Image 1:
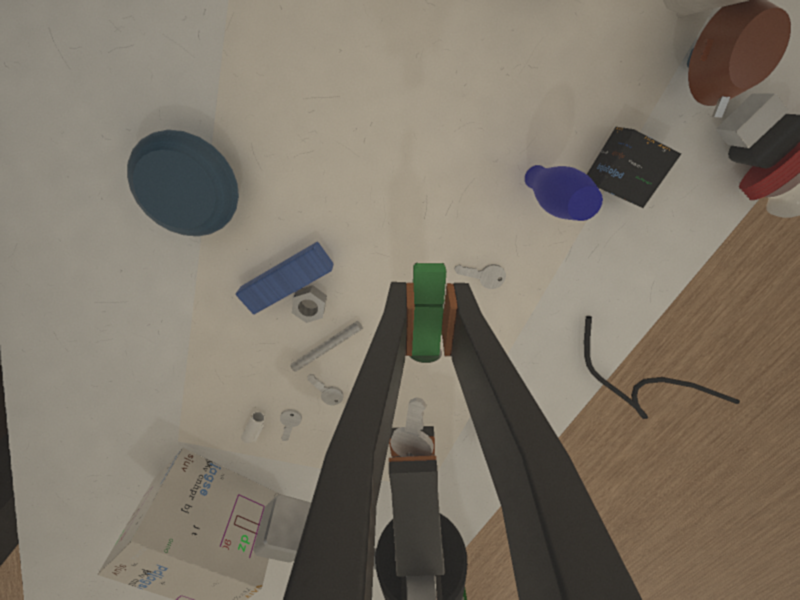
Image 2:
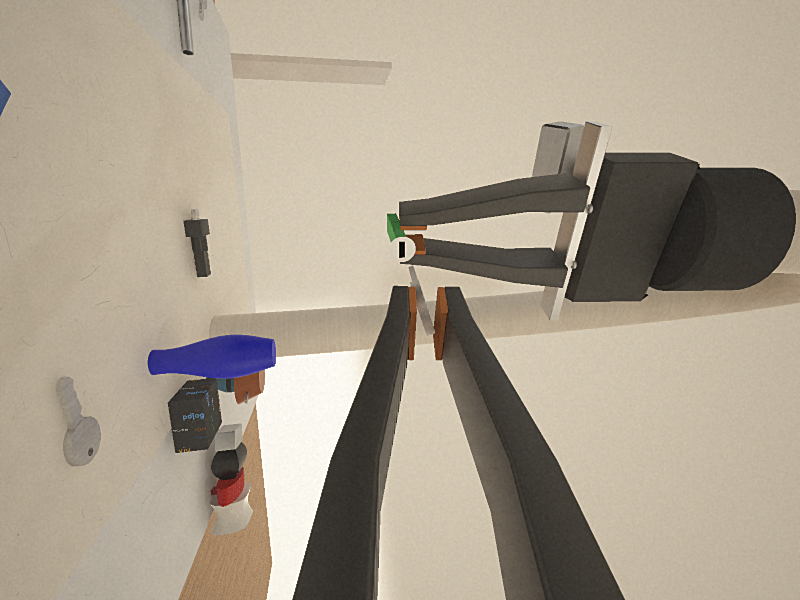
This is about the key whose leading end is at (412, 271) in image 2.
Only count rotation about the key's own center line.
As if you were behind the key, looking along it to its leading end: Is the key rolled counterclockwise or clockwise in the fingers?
Counterclockwise
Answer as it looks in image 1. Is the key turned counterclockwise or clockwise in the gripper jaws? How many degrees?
Clockwise, 19°
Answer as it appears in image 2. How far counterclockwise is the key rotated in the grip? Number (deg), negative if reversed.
+19
